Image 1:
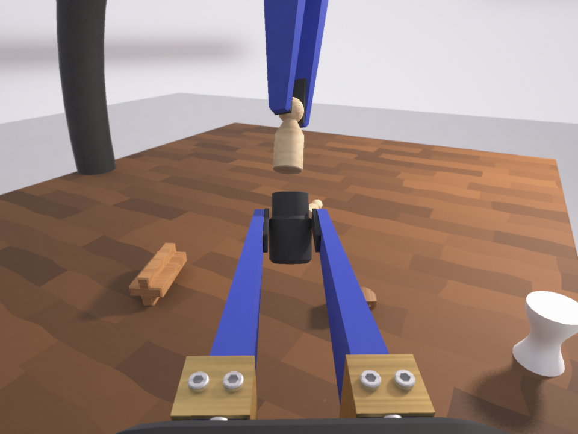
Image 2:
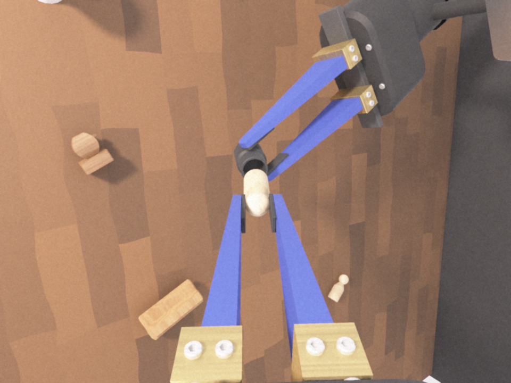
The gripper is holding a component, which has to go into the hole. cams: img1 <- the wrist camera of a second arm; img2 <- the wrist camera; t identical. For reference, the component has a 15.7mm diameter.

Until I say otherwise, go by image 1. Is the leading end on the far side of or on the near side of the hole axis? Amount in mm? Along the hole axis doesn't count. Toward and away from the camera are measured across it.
2 mm to the far side
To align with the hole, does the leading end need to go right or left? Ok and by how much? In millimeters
1 mm right
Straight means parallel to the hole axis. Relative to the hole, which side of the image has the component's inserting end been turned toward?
Left
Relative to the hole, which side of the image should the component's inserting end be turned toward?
Right
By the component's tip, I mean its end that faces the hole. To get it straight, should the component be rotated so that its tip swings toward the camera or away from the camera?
Away from the camera
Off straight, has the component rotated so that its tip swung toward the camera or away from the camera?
Toward the camera
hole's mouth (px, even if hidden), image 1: (290, 193)
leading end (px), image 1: (287, 170)
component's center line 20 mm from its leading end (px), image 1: (289, 134)
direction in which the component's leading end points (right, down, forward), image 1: [-0.05, 0.99, -0.15]
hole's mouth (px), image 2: (254, 169)
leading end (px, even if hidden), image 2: (255, 180)
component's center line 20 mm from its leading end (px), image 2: (256, 193)
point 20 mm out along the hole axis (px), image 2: (259, 181)
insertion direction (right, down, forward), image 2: [-0.15, -0.44, 0.89]
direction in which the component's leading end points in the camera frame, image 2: [-0.03, -0.44, 0.90]
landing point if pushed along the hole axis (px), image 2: (253, 172)
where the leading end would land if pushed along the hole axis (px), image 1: (287, 193)
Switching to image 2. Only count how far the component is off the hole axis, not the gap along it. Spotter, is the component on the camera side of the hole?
No
